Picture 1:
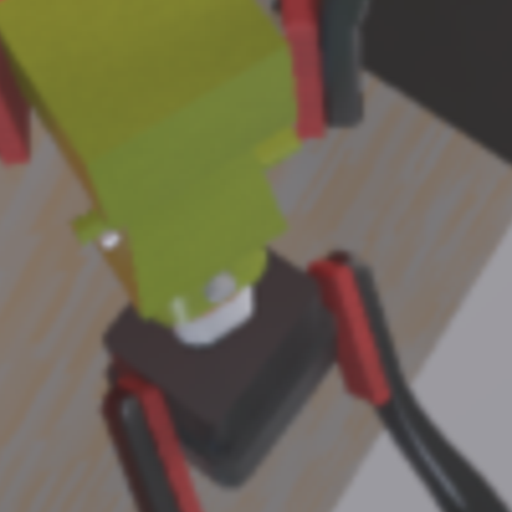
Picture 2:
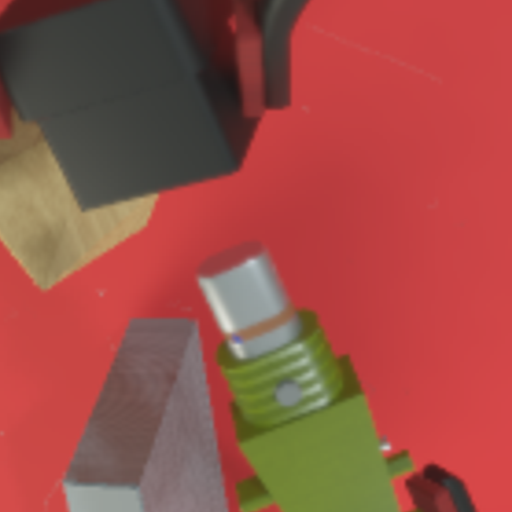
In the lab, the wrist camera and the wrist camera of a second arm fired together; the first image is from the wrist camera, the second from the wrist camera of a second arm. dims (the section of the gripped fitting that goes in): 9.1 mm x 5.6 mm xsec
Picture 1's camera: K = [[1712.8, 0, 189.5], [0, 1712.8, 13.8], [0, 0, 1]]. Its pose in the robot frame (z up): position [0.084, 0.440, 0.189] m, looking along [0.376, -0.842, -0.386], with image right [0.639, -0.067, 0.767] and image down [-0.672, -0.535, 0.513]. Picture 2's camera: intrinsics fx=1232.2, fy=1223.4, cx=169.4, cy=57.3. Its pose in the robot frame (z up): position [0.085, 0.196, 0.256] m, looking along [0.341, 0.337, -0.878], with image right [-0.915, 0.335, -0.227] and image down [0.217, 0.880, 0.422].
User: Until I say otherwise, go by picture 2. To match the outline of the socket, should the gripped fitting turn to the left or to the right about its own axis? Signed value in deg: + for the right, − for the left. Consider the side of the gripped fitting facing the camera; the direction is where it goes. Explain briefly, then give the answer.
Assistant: Across its leading end, its midline runs from (196,272) to (263,245)
Matched to the socket, that would run from (197,266) to (263,251)
So it's rolled about 20° to the right
So: -20

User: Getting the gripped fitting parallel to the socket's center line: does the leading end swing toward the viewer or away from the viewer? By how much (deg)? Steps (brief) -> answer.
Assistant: Leading end at (230,258)
30 mm back along its center line: (319,451)
If it were straight, that would be at (319,451)
The difference has a component of 0.0 px toward the viewer
At about 5.03 px/mm, that's 0.0 / 5.03 = 0.0 mm
Its tail end leans asin(0.0 / 30) = 0° that way
So: 0°

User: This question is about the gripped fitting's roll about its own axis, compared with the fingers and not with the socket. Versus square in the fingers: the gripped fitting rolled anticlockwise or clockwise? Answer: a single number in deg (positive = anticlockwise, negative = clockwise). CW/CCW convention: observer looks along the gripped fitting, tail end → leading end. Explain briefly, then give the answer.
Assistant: Across its leading end, its midline runs from (196,272) to (263,245)
Square in the fingers, that would run from (202,279) to (256,239)
So it's rolled about 29° anticlockwise
So: +29

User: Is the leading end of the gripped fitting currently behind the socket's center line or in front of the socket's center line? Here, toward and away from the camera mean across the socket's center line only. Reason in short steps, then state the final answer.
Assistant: Picture 2: leading end at (230,258), socket at (174,156)
Picture 1: leading end at (212,311), socket at (210,312)
Let g be the gap along the axis, d the offset away from picture 2's camera, and s the offset to the right in picture 2
s ≈ 0.8 mm
In picture 2 it looks 13.8 mm out along the axis: 0.92 g - 0.38 d = 13.8
In picture 1 it looks 0.1 mm out along the axis: 0.34 g + 0.92 d - 0.2 s = 0.1
Solving: g = 13.1 mm, d = -4.6 mm
So: in front
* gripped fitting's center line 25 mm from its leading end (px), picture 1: (188,222)
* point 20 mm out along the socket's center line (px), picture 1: (193,248)
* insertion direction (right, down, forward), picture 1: [0.10, 0.49, 0.87]
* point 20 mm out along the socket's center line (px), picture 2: (238,291)
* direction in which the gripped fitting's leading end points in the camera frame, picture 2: [-0.39, -0.87, -0.31]
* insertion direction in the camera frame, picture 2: [-0.39, -0.87, -0.31]
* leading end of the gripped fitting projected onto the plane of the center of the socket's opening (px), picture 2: (187,167)
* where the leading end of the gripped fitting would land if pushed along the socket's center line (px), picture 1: (223,350)

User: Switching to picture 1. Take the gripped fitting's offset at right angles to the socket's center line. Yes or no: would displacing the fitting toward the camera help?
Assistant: No

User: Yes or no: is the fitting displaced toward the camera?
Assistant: Yes
